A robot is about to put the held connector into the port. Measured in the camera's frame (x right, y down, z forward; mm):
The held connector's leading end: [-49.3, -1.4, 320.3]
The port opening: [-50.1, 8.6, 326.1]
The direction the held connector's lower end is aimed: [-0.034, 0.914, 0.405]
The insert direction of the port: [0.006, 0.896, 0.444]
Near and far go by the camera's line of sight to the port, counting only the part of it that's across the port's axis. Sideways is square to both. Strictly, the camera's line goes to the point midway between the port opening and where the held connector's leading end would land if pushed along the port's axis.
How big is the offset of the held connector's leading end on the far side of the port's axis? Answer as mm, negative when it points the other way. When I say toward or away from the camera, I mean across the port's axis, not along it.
-1
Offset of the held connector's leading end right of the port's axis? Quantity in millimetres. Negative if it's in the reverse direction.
1
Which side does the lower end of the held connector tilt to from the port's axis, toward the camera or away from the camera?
toward
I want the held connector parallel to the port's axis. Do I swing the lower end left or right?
right
